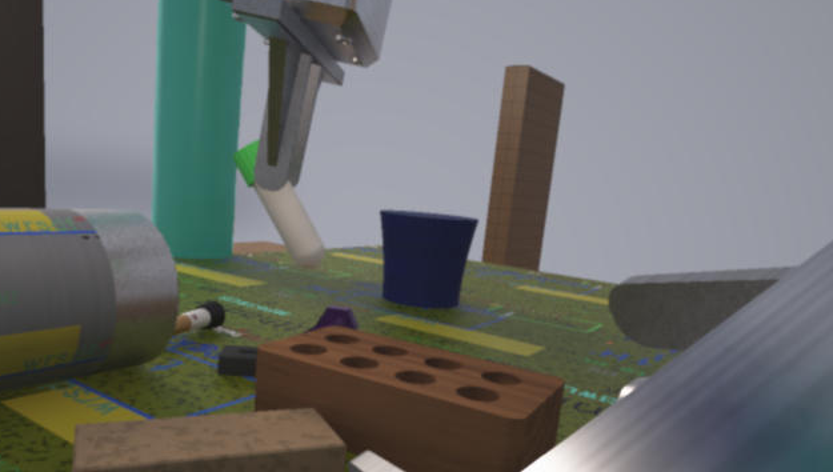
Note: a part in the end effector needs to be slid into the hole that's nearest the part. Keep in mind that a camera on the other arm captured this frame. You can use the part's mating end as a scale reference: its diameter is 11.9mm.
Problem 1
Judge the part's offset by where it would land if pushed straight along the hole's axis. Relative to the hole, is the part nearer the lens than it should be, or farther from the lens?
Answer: Farther
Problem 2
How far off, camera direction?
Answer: 3.2 mm too far from the camera.
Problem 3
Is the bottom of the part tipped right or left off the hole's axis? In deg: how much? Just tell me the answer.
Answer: Right, 33°
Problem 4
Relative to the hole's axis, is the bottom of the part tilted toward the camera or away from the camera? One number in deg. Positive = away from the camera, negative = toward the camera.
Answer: -8
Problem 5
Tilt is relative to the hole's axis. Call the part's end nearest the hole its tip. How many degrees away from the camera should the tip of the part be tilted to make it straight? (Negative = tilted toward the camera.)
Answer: 8°
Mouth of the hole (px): (308, 349)
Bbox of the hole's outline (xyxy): [289, 344, 327, 354]
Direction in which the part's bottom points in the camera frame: [0.47, 0.88, 0.10]
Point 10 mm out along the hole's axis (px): (310, 321)
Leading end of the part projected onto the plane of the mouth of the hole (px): (310, 346)
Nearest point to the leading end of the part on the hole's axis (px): (314, 267)
